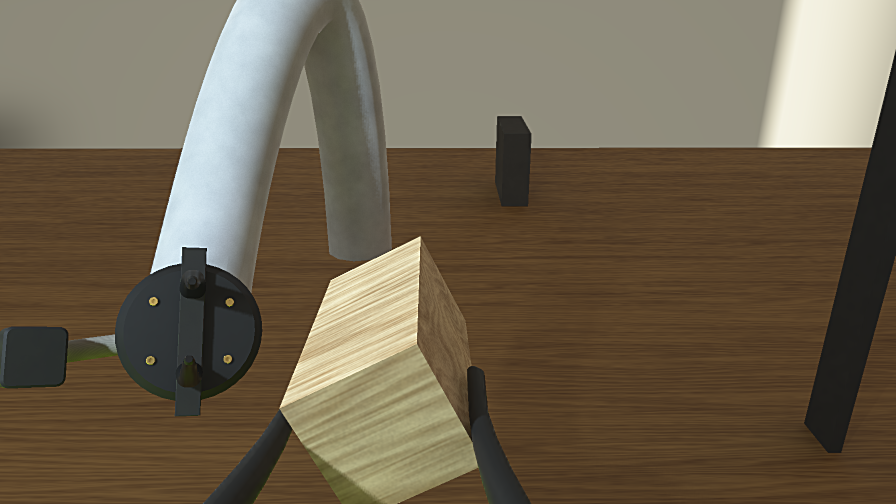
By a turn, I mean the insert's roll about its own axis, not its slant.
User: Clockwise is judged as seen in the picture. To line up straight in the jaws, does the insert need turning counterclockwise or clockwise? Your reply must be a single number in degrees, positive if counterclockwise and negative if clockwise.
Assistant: -26

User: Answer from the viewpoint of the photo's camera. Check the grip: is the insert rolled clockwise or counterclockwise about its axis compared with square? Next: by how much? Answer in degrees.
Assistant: counterclockwise, 26 degrees

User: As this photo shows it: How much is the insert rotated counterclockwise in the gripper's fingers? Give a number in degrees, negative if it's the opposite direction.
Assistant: 26
